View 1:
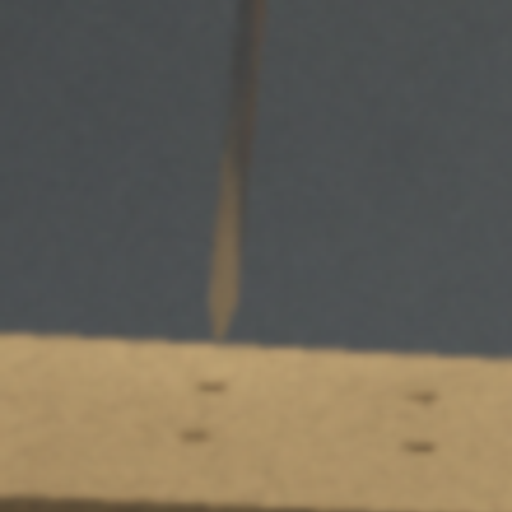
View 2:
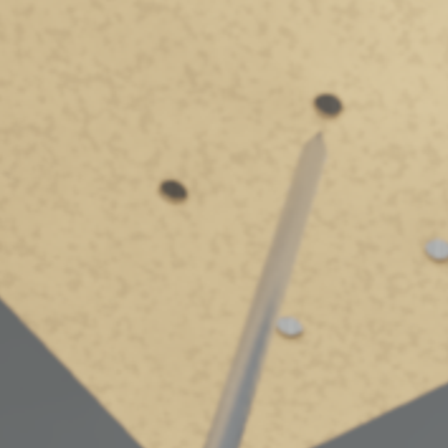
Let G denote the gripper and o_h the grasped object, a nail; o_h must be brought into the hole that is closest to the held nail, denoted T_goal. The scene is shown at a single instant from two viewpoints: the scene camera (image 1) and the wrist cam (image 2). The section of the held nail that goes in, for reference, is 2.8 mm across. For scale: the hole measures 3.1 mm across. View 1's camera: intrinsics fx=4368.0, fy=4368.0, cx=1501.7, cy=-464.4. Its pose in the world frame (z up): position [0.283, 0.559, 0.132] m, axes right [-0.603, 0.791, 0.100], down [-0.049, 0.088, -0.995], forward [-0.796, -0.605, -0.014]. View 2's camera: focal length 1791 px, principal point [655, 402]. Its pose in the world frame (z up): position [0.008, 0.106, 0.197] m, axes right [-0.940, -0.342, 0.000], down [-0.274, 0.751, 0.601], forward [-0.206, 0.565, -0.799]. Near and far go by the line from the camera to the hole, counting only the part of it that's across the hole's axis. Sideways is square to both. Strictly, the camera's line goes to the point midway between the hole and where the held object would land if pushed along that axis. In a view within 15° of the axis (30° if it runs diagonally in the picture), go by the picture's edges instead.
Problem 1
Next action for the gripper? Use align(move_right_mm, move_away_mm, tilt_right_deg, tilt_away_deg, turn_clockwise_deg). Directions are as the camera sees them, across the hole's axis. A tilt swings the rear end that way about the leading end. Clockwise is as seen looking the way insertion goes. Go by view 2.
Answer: align(-0.1, -0.4, 0, 0, 0)
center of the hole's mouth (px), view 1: [211, 386]
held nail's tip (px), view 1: [218, 342]
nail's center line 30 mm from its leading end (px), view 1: [247, 43]
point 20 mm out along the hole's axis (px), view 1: [230, 187]
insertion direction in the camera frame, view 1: [-0.10, 0.99, 0.01]
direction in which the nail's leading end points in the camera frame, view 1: [-0.10, 0.99, 0.02]
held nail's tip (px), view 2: [320, 132]
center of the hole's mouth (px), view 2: [327, 108]
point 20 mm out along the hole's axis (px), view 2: [296, 206]
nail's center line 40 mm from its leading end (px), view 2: [249, 358]
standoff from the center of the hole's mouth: 4 mm
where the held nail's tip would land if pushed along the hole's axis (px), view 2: [326, 112]
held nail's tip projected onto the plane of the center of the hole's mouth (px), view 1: [214, 387]
